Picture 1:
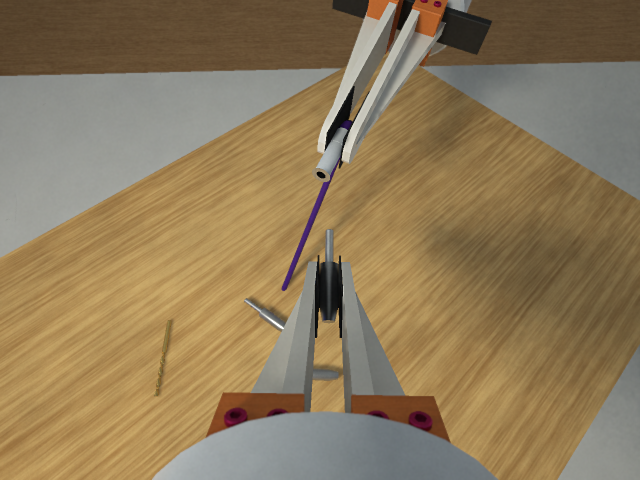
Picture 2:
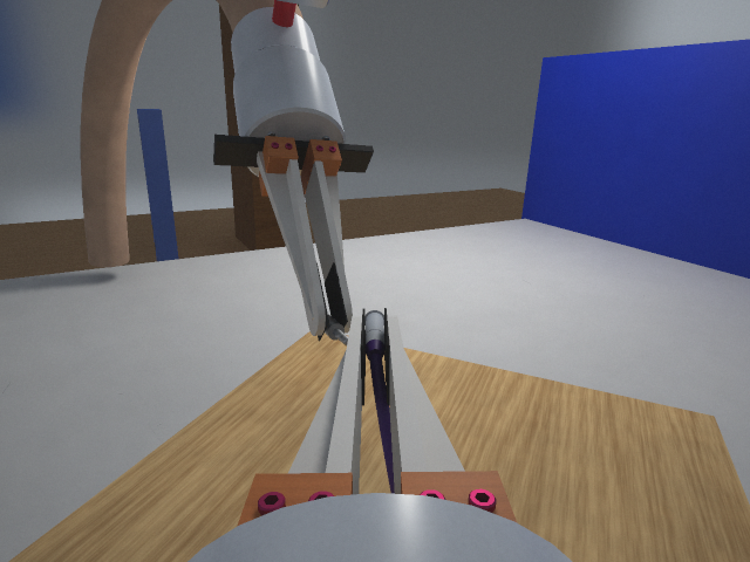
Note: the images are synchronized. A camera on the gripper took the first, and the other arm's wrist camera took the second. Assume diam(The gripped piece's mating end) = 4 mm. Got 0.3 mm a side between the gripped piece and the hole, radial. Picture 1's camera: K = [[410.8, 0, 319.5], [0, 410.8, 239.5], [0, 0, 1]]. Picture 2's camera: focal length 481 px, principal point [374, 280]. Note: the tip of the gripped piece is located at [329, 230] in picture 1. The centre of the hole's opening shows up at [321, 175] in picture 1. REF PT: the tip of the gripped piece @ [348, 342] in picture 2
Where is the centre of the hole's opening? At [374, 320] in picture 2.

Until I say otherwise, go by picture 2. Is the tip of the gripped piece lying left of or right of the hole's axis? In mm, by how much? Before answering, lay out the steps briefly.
Tip at [348, 342], hole at [374, 320]
Gap along the axis ≈ 16.1 mm
Pushed straight in, it lands at [346, 357]
Its miss has a component of 26.0 px left
Scale that way ≈ 2.33 px/mm
Offset = 26.0 / 2.33 = 11.2 mm
Answer: Left, 11.2 mm
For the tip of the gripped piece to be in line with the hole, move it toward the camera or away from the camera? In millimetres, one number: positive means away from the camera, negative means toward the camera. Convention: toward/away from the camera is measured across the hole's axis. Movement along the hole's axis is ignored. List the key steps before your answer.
Picture 2: tip at [348, 342], hole at [374, 320]
Picture 1: tip at [329, 230], hole at [321, 175]
Let g be the gap along the axis, d the offset away from picture 2's camera, and s the offset to the right in picture 2
s ≈ -11.2 mm
In picture 2 it looks -10.2 mm out along the axis: 0.36 g - 0.93 d - 0.07 s = -10.2
In picture 1 it looks 21.1 mm out along the axis: 0.81 g + 0.56 d + 0.18 s = 21.1
Solving: g = 16.1 mm, d = 18.0 mm
Answer: -18.0
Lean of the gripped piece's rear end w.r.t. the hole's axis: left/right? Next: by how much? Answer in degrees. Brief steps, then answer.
Tip at [348, 342]
20 mm back along its center line: [335, 330]
If it were straight, that would be at [350, 326]
The difference has a component of 14.7 px left
At about 1.98 px/mm, that's 14.7 / 1.98 = 7.4 mm
Its rear end leans asin(7.4 / 20) = 22° that way, so its tip points right
Answer: Left, 22°
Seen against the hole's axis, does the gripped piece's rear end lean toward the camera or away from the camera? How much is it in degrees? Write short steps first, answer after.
Tip at [348, 342]
20 mm back along its center line: [335, 330]
If it were straight, that would be at [350, 326]
The difference has a component of 3.7 px away from the camera
At about 1.84 px/mm, that's 3.7 / 1.84 = 2.0 mm
Its rear end leans asin(2.0 / 20) = 6° that way, so its tip points toward the camera
Answer: Away, 6°
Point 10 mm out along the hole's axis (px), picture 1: [312, 190]
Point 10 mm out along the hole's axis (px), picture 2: [374, 312]
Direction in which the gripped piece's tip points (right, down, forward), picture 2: [0.38, 0.18, -0.91]
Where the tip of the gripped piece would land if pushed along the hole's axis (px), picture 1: [341, 204]
